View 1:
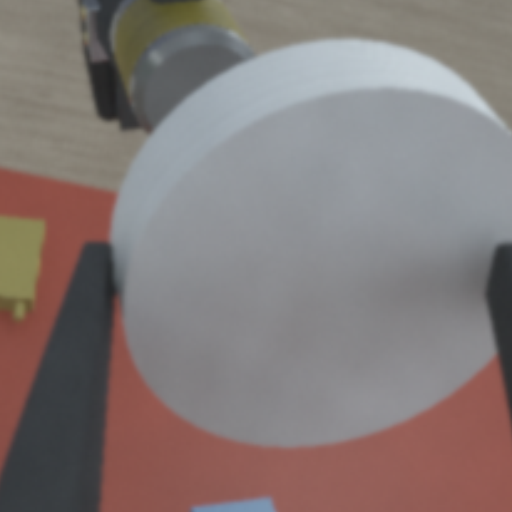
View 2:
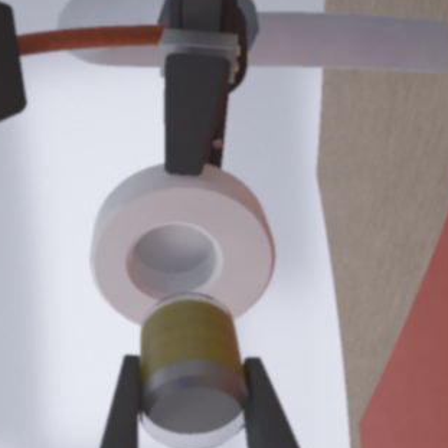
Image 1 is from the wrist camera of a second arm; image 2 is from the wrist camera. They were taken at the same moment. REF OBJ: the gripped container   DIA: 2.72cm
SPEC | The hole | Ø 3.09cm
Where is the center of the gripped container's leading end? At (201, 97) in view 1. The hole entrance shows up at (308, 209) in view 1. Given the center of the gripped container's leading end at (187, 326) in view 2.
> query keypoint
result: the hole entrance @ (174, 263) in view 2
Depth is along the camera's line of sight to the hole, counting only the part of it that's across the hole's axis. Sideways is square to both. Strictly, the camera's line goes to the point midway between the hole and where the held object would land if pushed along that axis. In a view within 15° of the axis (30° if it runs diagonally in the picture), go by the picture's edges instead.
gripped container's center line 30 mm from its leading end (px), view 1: (173, 38)
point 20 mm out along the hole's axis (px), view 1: (277, 148)
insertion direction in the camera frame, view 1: [0.20, 0.62, -0.76]
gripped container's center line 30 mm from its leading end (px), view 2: (193, 402)
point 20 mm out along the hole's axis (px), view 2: (176, 297)
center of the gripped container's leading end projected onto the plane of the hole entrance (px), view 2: (180, 242)
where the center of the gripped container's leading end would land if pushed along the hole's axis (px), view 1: (254, 224)

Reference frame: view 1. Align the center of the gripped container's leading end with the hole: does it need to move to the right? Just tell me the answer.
yes

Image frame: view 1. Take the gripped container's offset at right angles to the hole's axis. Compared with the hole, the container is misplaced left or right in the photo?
Left
